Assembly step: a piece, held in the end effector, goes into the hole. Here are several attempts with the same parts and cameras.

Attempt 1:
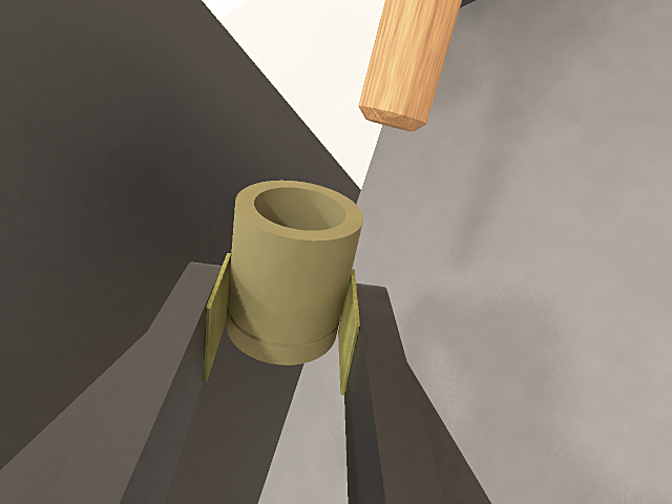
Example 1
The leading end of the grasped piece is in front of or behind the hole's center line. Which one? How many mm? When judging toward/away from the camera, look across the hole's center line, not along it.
Behind, 17.5 mm

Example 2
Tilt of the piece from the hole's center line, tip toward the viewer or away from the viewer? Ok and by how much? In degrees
Toward, 18°
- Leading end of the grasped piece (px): (389, 125)
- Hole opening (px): (300, 207)
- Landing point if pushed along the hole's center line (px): (376, 179)
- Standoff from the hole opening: 10.1 mm

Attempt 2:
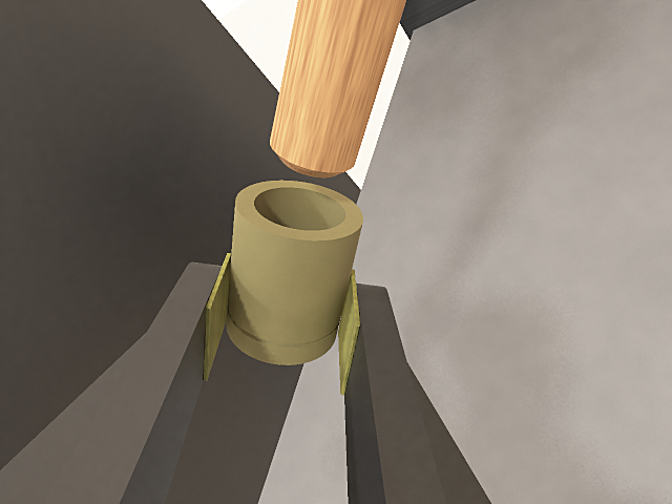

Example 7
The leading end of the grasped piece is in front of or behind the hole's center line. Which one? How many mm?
In front, 1.6 mm

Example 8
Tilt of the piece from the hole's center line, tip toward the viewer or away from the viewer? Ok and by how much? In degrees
Away, 3°
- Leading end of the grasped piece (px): (310, 162)
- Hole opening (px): (300, 207)
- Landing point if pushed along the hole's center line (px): (302, 212)
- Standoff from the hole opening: 7.9 mm
